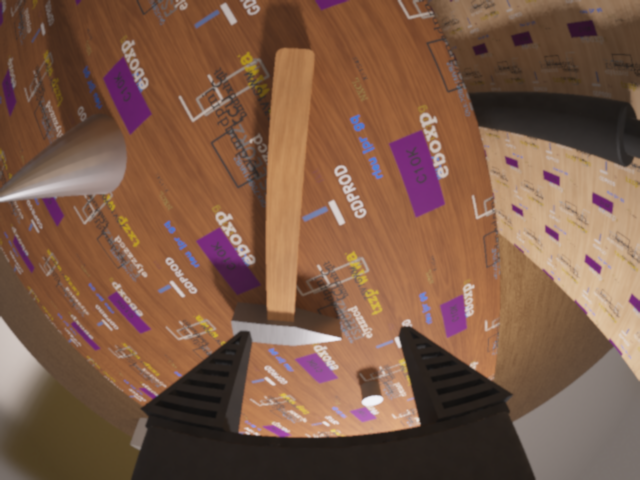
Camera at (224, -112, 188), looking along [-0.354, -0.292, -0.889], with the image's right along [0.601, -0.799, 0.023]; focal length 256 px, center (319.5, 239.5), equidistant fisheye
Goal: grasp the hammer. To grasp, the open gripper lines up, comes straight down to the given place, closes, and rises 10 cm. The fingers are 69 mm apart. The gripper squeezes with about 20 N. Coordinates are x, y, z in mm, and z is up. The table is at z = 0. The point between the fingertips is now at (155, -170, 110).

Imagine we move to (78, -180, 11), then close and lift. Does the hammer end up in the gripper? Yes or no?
Yes

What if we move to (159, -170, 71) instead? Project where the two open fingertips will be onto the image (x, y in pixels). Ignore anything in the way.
(266, 281) and (385, 278)

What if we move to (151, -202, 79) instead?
(303, 323) and (413, 317)

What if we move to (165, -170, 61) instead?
(273, 265) and (388, 263)

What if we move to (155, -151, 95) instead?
(223, 296) and (365, 295)
